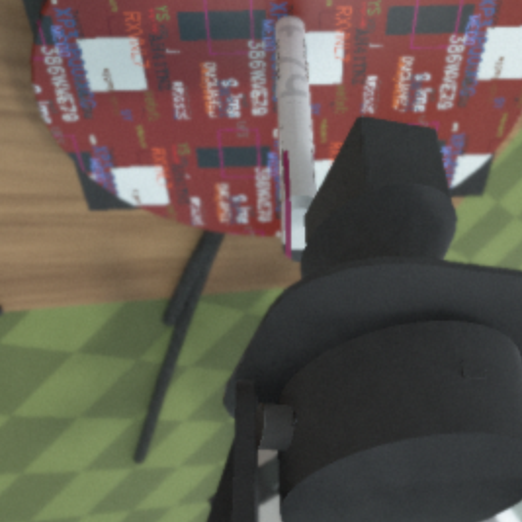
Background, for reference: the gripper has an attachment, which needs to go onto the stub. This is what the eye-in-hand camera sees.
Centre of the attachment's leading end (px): (366, 175)
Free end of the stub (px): (300, 236)
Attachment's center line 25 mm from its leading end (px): (382, 297)
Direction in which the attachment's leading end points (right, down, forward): [-0.06, -0.72, 0.69]
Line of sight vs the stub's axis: 57°
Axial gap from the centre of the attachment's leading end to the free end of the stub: 2 mm
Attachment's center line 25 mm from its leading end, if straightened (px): (382, 297)
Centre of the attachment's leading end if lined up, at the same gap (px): (300, 245)
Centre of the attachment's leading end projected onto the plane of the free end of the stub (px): (365, 166)
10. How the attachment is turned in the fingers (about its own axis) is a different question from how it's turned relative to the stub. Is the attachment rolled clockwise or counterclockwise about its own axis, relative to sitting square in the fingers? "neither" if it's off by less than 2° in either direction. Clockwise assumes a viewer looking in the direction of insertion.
Clockwise
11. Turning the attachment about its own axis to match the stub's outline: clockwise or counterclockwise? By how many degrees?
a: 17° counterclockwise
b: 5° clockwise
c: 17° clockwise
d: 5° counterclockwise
a
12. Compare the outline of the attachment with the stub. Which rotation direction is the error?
Clockwise
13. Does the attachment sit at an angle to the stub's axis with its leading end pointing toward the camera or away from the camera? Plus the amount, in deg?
0°
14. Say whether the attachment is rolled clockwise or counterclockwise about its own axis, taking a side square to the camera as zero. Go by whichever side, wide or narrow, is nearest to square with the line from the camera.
Clockwise
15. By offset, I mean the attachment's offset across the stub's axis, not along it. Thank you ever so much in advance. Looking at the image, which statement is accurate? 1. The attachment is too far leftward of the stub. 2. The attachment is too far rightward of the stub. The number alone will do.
2
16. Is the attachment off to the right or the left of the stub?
It's off to the right.
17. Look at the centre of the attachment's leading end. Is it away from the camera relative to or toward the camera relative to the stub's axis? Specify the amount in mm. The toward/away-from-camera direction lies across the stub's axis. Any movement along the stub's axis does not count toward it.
22 mm toward
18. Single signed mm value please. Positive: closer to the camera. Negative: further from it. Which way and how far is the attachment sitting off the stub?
22
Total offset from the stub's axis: 26 mm
